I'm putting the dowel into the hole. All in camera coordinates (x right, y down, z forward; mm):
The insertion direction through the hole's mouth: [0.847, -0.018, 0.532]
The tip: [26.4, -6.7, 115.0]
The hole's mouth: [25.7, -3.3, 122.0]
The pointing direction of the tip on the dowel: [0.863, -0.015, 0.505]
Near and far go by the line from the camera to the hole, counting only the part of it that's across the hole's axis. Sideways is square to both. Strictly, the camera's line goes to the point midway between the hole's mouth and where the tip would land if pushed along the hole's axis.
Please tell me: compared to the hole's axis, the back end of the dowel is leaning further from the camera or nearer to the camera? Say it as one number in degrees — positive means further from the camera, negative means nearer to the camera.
2
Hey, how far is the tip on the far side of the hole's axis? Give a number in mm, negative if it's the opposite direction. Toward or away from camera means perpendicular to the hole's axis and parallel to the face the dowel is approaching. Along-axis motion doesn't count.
-6.1
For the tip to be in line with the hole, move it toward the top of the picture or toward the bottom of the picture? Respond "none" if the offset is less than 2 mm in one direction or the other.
Down
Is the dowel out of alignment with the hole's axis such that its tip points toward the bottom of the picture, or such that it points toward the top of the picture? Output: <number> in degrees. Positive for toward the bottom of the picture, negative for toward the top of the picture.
0
